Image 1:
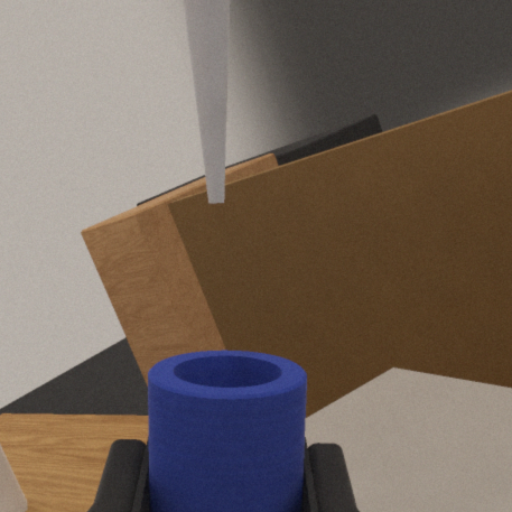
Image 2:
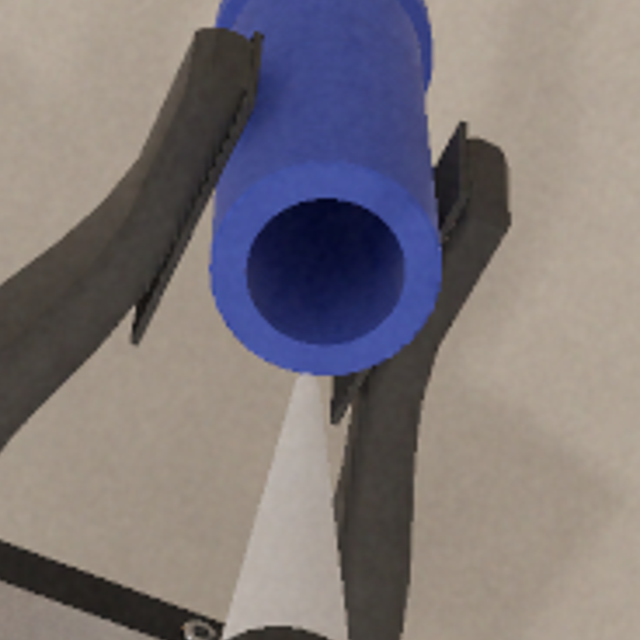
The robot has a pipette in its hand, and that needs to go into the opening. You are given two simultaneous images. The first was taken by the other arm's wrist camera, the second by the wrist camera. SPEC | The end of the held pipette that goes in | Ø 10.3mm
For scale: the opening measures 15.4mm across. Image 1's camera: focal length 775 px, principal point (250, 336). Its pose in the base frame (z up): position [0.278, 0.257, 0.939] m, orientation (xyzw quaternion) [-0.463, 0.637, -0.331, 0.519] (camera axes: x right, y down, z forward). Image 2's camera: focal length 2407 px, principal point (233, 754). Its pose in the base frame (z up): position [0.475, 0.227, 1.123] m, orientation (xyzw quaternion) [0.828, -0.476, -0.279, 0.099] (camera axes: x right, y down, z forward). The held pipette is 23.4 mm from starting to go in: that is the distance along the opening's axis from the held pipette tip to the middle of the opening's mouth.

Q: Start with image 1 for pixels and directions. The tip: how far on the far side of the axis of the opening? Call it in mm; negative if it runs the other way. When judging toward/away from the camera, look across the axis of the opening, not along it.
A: -0.3
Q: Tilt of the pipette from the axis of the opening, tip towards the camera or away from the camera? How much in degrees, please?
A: towards, 3 degrees
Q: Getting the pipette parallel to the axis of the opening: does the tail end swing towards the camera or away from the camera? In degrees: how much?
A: towards, 3 degrees
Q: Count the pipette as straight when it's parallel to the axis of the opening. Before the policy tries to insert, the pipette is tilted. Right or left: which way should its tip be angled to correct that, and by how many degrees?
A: Left, 3 degrees
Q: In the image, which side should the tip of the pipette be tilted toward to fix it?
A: Left
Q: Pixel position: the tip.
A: (216, 202)
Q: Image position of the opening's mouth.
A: (227, 370)
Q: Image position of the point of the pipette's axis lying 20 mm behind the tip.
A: (208, 44)
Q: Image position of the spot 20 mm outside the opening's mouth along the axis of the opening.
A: (229, 228)
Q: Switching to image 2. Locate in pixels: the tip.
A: (306, 384)
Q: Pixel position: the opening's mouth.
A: (325, 273)
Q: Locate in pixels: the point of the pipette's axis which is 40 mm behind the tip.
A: (288, 604)
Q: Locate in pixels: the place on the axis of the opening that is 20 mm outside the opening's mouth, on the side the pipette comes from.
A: (327, 371)
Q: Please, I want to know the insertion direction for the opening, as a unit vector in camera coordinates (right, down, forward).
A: [0.02, -0.60, 0.80]
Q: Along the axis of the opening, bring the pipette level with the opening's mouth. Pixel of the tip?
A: (306, 269)
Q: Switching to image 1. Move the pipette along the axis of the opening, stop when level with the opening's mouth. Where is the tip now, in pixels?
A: (214, 371)
